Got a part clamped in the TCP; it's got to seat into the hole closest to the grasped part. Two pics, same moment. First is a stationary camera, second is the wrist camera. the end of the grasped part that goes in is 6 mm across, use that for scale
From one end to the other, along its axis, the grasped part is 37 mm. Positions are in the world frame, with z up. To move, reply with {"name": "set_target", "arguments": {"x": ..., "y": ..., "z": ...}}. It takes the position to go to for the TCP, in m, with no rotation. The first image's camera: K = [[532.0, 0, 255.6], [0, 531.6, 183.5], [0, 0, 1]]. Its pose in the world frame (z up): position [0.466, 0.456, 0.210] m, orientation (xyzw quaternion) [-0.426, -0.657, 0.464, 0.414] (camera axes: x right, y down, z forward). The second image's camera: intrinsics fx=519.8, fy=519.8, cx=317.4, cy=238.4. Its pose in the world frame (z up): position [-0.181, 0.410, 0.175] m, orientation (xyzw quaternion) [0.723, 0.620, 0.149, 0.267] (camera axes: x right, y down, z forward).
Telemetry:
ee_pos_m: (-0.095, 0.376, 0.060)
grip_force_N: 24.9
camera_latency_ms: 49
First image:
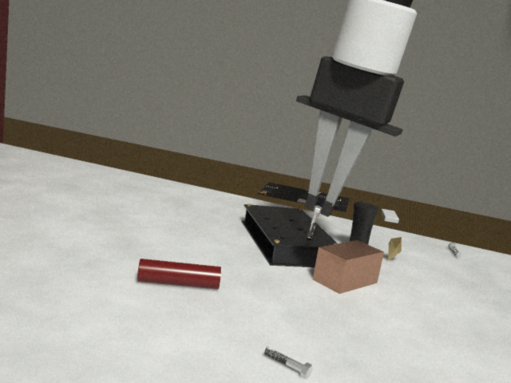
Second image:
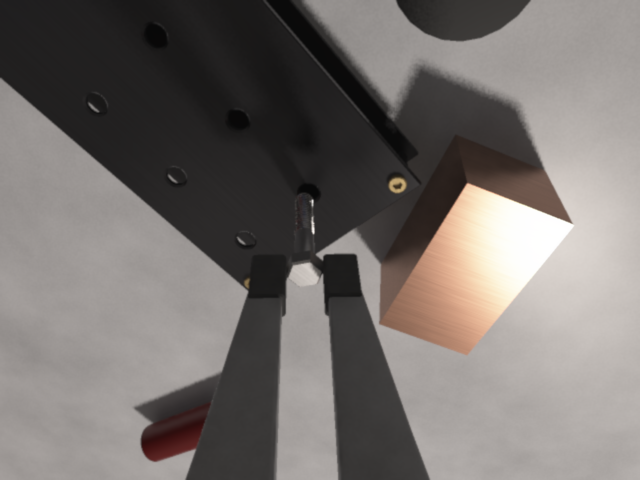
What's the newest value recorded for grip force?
24.9 N

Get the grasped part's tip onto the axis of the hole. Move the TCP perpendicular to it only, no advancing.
{"name": "set_target", "arguments": {"x": -0.096, "y": 0.378, "z": 0.060}}

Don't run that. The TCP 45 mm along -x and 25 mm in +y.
{"name": "set_target", "arguments": {"x": -0.140, "y": 0.401, "z": 0.060}}
